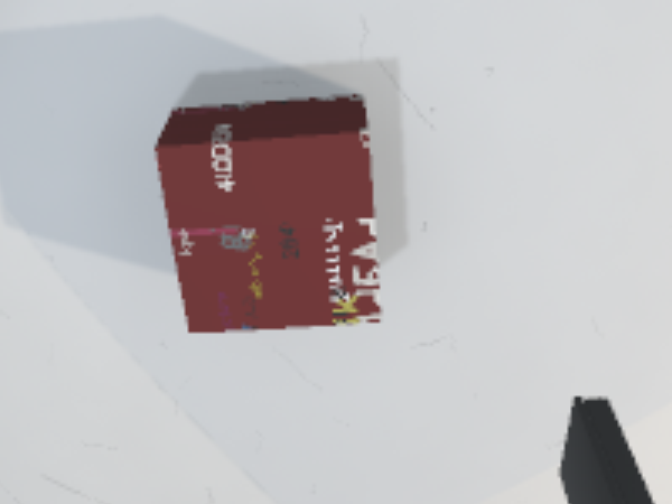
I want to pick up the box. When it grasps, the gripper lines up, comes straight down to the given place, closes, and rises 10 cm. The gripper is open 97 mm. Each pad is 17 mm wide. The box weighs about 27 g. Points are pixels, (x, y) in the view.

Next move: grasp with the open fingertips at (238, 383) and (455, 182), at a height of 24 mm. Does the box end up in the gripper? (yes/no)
no
